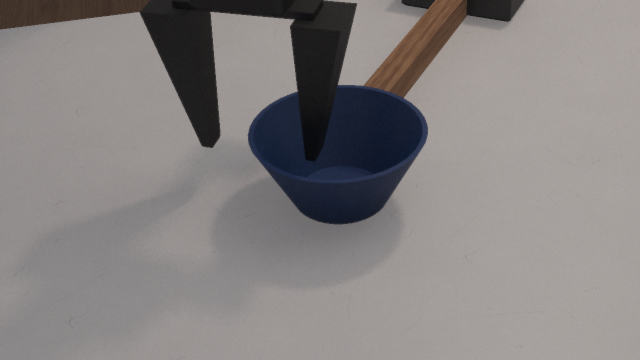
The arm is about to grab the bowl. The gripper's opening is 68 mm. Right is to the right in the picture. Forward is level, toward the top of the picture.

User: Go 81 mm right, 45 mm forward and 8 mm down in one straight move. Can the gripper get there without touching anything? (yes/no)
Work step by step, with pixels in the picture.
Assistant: Path of the gripper's tip: (262, 148) to (377, 118)
Height above the table: 31 mm to 23 mm
After 44 mm, a finger hits the bowl at (378, 132).
Answer: no
